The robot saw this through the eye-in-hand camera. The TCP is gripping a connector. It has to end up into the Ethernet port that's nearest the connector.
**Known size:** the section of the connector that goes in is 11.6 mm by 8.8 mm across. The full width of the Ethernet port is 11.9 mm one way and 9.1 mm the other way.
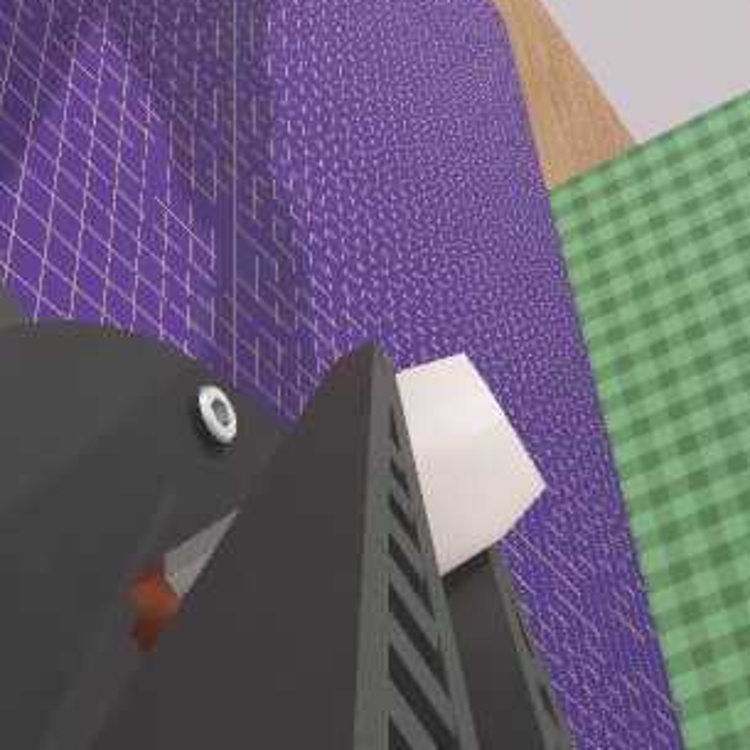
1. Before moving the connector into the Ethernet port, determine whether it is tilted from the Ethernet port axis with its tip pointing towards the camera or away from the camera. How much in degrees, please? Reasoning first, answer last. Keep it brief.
If it were straight, the connector would be seen about 60° from end-on
It's seen about 78° from end-on
Its tail end leans 78 - 60 = 18° away from the camera, so its tip points towards the camera
Answer: 18° towards
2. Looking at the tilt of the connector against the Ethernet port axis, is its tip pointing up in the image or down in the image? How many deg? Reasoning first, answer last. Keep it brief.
Tip at (193, 613)
30 mm back along its center line: (462, 444)
If it were straight, that would be at (466, 493)
The difference has a component of 48.0 px up in the image
At about 11.07 px/mm, that's 48.0 / 11.07 = 4.3 mm
Its tail end leans asin(4.3 / 30) = 8° that way, so its tip points down in the image
Answer: 8° down
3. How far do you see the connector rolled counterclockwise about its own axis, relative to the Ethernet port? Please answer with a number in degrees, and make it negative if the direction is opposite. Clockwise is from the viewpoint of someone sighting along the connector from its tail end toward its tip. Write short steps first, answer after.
Across its tip, its midline runs from (169, 576) to (217, 649)
Matched to the Ethernet port, that would run from (169, 576) to (217, 649)
So it's rolled about 0°
Answer: 0
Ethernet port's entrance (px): (169, 622)
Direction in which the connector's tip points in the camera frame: [-0.86, 0.51, -0.10]
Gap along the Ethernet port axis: 3.2 mm
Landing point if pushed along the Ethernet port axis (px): (166, 625)
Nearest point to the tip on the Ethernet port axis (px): (196, 610)
